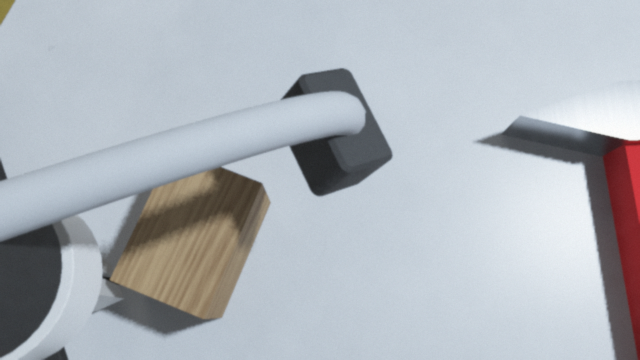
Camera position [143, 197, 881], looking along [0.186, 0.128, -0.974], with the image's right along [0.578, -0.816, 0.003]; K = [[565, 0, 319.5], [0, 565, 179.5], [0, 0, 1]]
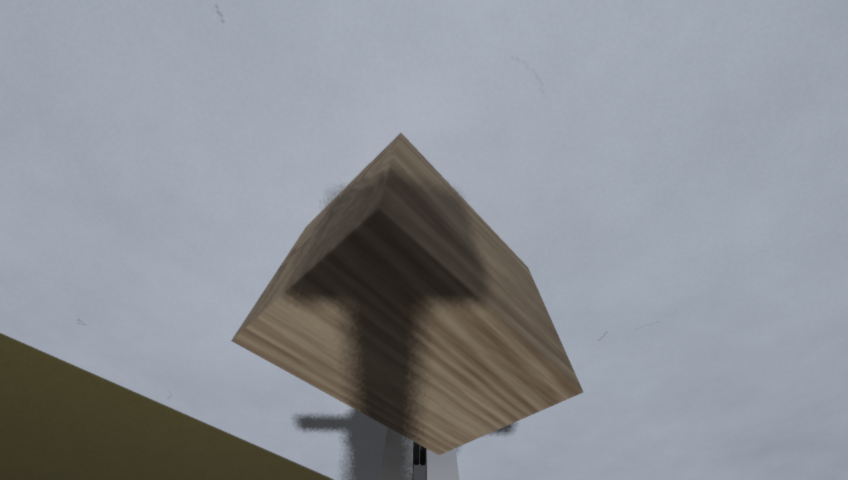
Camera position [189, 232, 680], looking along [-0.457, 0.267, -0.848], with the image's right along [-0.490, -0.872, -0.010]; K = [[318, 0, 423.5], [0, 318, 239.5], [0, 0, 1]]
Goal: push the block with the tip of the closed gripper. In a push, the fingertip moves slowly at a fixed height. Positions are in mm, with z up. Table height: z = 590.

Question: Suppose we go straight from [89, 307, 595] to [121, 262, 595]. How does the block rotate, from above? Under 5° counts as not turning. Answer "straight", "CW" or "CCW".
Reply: CCW
